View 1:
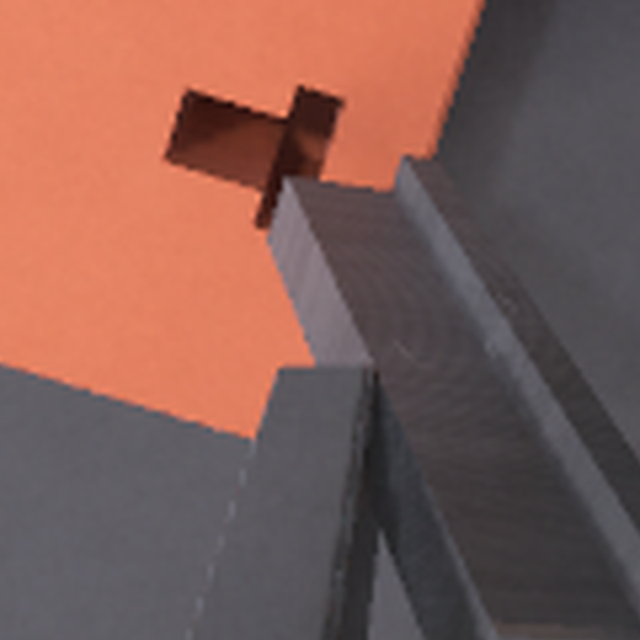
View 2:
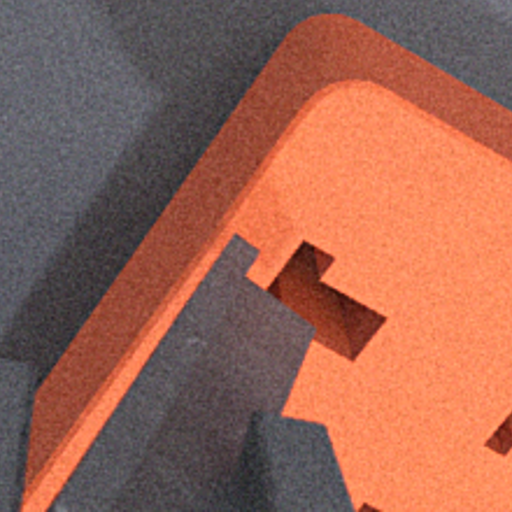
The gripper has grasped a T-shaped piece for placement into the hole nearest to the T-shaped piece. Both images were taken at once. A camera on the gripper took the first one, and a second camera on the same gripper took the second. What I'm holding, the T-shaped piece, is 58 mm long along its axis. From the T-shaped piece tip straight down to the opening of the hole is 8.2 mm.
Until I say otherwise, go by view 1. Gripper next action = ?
Swing the T-shaped piece's rear end 19° to the left, pivoting on its tip. Move the T-shaped piece 11 mm to the left. Then slide it straight in.
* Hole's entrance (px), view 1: (248, 147)
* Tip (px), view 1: (346, 215)
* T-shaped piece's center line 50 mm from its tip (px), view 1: (534, 585)
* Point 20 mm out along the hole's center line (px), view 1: (214, 233)
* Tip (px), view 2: (253, 310)
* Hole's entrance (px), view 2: (320, 312)
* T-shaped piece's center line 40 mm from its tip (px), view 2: (154, 495)
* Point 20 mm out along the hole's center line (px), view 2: (342, 419)
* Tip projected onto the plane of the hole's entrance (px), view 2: (249, 271)
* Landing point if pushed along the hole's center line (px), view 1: (353, 181)
